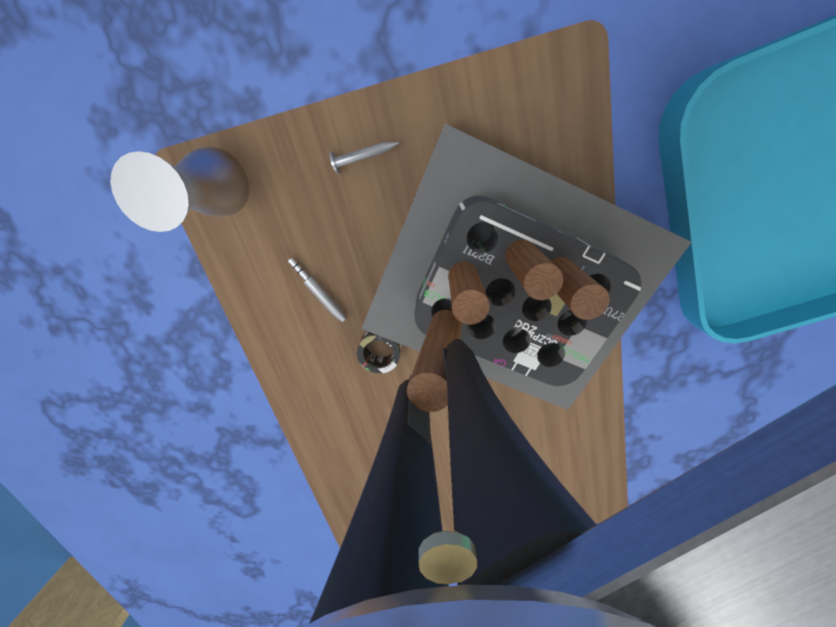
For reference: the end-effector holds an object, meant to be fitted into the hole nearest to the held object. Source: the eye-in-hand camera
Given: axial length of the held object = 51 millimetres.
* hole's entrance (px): (445,311)
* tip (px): (446,324)
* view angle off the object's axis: 22°
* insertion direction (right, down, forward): [0.04, -0.41, 0.91]
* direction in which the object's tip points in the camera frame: [0.16, -0.36, 0.92]
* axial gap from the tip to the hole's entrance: 14.8 mm
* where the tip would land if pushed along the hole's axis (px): (445,310)

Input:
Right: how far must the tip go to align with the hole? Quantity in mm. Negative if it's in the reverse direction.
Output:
0.1

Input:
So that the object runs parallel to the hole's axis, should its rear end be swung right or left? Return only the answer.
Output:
right

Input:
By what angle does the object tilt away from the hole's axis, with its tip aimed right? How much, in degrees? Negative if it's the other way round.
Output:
7

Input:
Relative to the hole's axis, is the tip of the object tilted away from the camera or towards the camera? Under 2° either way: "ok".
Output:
away

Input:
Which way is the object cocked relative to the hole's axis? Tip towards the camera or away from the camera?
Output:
away
